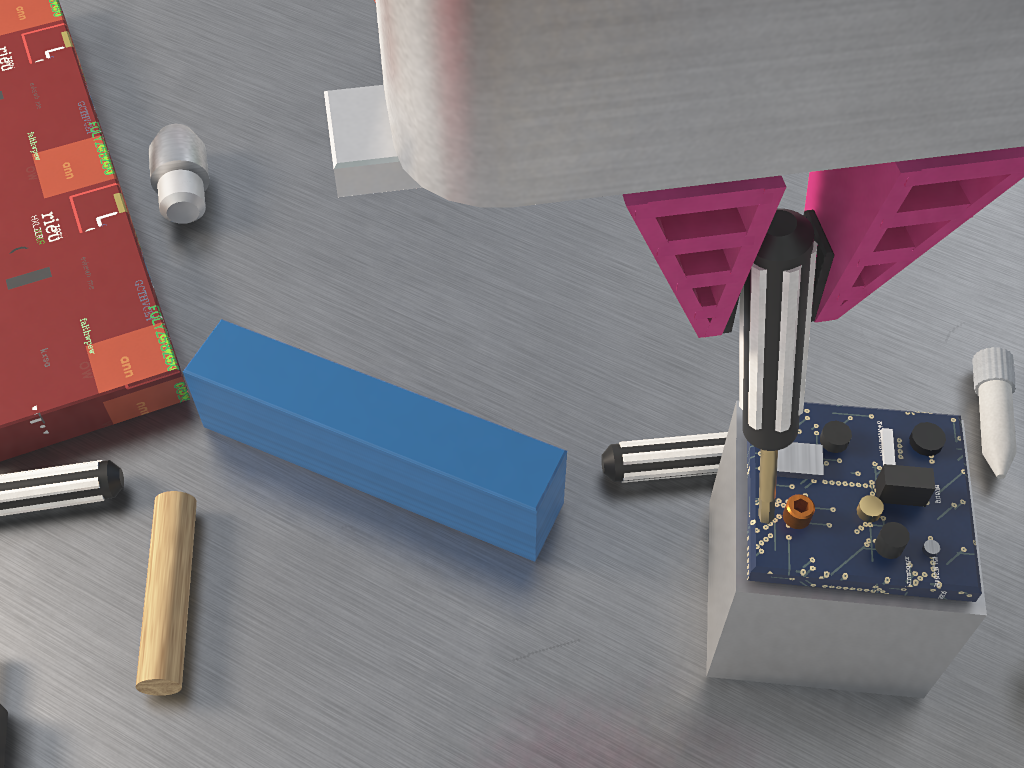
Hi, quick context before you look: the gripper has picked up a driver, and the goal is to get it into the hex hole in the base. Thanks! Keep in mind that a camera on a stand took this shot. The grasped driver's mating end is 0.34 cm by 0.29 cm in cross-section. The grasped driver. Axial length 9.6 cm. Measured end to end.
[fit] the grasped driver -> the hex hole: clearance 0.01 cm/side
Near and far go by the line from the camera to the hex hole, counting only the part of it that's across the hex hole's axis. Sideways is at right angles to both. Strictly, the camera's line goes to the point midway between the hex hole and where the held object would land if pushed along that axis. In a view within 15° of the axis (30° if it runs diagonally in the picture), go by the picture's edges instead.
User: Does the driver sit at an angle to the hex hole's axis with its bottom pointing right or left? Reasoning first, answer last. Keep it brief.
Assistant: Bottom at x=766, y=517
50 mm back along its center line: x=772, y=389
If it were straight, that would be at x=812, y=385
The difference has a component of 36.4 px left
At about 5.66 px/mm, that's 36.4 / 5.66 = 6.4 mm
Its rear end leans asin(6.4 / 50) = 7° that way, so its bottom points right
So: right
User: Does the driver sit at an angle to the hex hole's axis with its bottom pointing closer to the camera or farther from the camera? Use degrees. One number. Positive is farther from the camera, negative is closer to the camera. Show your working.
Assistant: Bottom at x=766, y=517
50 mm back along its center line: x=772, y=389
If it were straight, that would be at x=812, y=385
The difference has a component of 15.9 px closer to the camera
At about 4.47 px/mm, that's 15.9 / 4.47 = 3.6 mm
Its rear end leans asin(3.6 / 50) = 4° that way, so its bottom points farther from the camera
So: 4
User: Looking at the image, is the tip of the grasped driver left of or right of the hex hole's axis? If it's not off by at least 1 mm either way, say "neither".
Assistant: left
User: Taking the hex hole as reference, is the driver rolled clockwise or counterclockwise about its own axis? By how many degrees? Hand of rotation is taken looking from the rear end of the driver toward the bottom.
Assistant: 16 degrees counterclockwise
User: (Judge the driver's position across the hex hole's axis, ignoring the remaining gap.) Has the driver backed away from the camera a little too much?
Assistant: No
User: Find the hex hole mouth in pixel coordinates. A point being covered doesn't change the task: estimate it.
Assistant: x=801, y=505
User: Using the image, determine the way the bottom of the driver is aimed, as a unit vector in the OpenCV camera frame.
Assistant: [0.15, 0.55, 0.82]
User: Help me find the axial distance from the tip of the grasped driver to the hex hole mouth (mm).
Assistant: 4.0
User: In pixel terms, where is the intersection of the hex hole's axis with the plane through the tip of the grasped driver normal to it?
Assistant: x=804, y=496
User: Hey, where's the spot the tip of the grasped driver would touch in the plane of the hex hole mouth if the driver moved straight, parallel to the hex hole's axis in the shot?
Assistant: x=763, y=526
